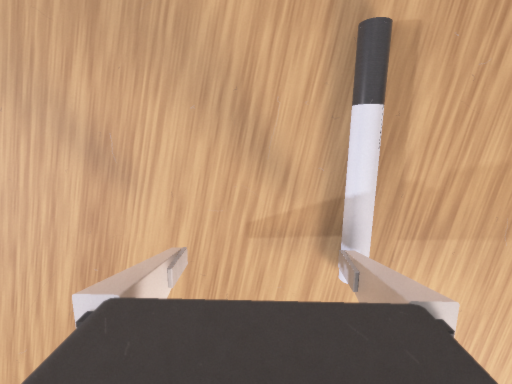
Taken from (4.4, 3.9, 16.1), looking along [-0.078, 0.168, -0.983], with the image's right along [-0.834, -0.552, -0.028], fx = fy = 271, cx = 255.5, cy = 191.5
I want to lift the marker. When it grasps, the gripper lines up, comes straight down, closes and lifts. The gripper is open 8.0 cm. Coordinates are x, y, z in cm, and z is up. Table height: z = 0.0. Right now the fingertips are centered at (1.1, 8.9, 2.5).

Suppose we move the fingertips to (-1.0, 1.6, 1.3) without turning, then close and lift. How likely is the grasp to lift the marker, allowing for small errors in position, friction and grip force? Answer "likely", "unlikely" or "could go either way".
could go either way

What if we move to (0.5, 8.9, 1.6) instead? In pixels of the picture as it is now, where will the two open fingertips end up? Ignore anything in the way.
(200, 253) and (341, 256)

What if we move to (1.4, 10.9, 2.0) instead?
(168, 276) and (310, 279)
